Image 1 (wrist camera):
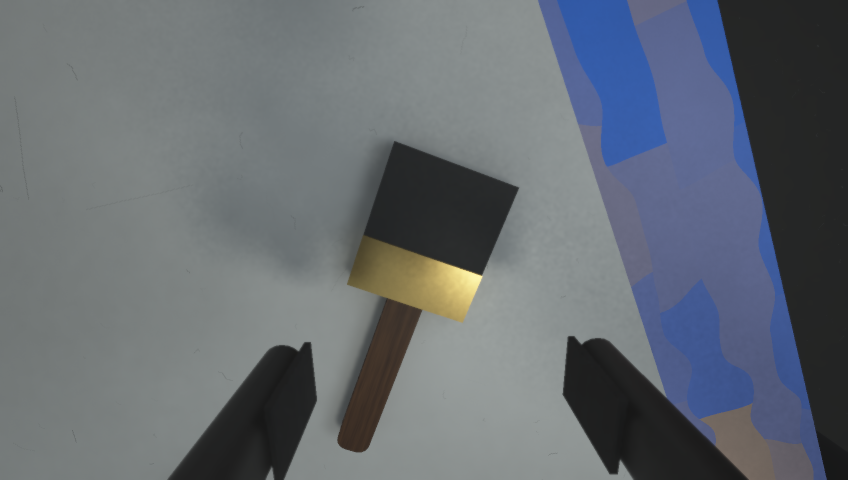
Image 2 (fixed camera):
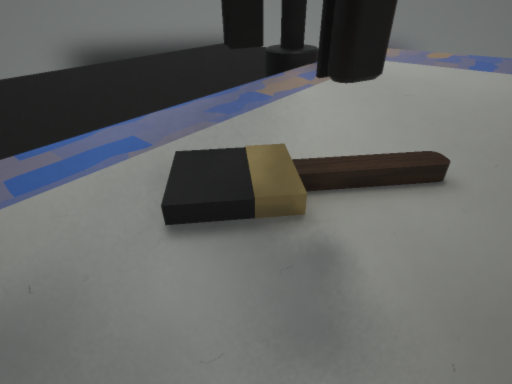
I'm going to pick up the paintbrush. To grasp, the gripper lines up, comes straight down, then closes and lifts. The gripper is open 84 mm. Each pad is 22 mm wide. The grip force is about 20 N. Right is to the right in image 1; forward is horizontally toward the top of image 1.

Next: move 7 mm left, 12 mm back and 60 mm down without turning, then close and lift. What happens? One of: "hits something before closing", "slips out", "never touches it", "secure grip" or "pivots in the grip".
secure grip

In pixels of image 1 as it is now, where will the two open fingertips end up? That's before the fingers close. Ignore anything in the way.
[337, 321] and [501, 318]

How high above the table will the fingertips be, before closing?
8 mm

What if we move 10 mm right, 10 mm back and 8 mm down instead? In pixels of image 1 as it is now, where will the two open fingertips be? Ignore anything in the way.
[350, 381] and [580, 376]

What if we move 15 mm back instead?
[317, 410] and [560, 404]

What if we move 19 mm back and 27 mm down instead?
[336, 373] and [534, 368]

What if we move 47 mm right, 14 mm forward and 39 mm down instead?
[446, 288] and [639, 284]

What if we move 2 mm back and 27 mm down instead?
[334, 336] and [537, 331]
